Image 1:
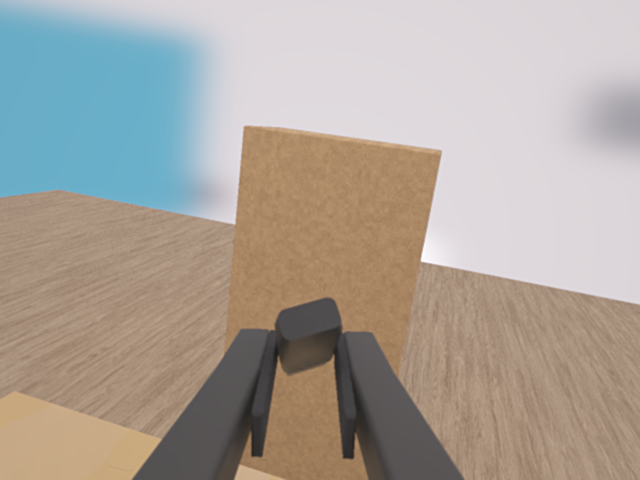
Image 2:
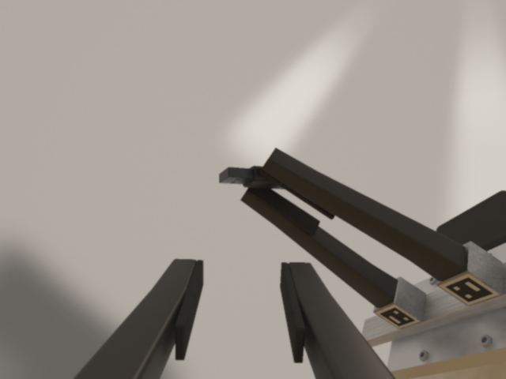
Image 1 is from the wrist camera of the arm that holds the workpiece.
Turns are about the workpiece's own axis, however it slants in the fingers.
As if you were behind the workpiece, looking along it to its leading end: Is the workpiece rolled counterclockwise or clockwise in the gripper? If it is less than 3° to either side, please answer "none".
Counterclockwise
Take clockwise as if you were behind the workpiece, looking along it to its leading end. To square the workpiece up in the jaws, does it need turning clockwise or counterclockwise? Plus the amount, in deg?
19° clockwise
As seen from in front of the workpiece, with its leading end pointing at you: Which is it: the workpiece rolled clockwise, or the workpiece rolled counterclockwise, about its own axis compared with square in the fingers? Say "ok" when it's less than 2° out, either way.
Clockwise
